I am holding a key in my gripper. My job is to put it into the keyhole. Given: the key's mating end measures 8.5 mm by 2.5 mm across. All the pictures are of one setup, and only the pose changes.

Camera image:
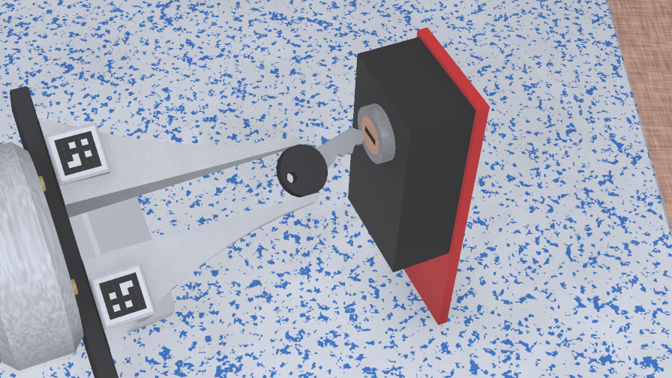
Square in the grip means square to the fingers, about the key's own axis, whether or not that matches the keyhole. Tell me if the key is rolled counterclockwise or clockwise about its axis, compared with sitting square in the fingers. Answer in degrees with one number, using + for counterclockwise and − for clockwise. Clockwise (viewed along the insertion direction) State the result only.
-6
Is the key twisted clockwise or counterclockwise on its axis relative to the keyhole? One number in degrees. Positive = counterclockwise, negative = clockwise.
-40
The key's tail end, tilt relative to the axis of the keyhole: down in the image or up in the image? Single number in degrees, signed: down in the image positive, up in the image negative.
12
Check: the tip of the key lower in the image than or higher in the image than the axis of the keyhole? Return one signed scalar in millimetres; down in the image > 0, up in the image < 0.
-1
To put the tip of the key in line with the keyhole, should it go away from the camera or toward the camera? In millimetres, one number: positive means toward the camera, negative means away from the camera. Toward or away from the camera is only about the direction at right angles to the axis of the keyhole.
1
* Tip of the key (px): (361, 134)
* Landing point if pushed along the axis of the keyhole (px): (368, 132)
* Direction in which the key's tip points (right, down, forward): [0.75, -0.47, 0.47]

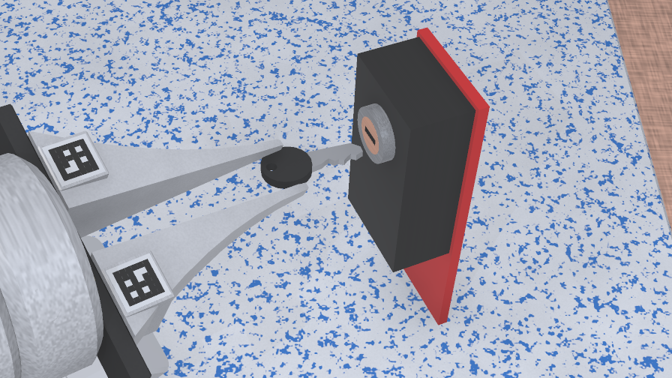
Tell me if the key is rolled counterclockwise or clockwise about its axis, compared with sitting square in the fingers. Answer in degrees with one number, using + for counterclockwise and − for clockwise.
24
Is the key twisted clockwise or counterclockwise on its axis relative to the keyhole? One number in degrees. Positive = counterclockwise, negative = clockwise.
4
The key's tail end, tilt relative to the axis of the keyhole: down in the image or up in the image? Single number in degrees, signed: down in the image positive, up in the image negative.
-5
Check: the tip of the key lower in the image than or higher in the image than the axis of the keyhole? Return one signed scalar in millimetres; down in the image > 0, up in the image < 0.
5
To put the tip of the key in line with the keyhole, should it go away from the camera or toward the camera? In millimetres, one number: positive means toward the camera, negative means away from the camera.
1
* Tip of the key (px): (361, 151)
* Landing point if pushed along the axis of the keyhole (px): (373, 147)
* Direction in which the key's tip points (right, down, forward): [0.95, -0.21, 0.24]

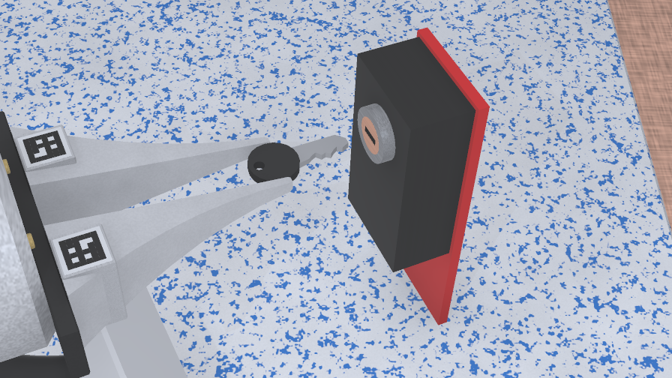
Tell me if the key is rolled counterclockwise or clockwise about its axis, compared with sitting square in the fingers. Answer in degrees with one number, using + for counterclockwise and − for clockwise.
0
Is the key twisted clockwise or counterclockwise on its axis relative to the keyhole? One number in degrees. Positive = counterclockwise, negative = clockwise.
0
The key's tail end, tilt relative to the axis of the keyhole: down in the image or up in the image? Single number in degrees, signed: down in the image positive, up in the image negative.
0
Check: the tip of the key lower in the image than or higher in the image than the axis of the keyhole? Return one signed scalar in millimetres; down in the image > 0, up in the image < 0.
0
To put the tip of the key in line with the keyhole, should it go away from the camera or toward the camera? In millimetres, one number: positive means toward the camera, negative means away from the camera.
0
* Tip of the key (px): (346, 142)
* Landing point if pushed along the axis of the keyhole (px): (370, 135)
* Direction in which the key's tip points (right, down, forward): [0.91, -0.29, 0.30]
